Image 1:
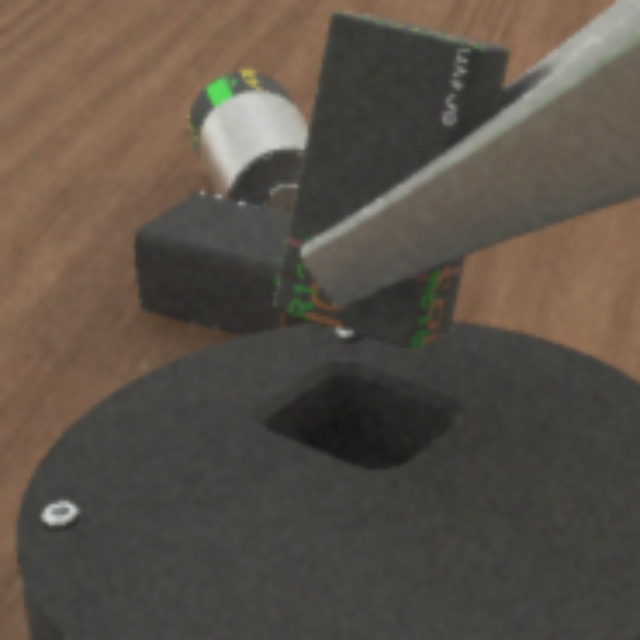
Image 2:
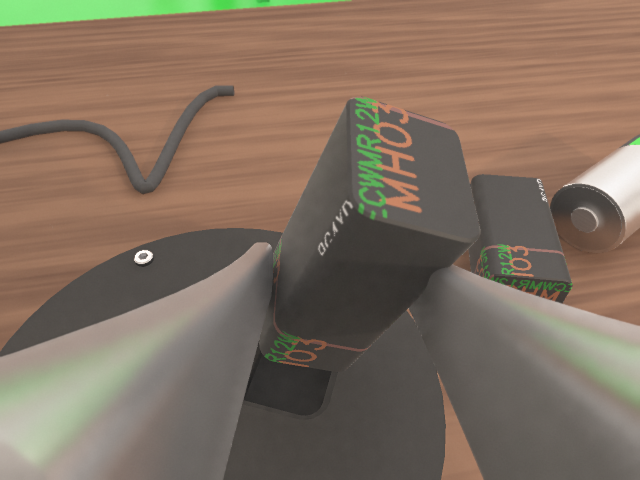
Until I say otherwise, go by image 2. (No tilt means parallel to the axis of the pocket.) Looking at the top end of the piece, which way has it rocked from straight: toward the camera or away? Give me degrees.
Toward the camera, 8°
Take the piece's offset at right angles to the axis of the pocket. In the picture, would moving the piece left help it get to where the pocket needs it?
Yes
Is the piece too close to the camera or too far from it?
Too far
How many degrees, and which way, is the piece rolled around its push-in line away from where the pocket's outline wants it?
15° counterclockwise.
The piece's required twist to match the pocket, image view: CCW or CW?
CW
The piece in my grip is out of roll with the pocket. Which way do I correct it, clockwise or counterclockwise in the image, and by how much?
Clockwise, by 15°.
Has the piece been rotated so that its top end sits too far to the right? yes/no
yes
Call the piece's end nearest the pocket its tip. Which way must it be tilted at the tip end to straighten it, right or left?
right
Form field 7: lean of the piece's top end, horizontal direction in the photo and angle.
Right, 19°
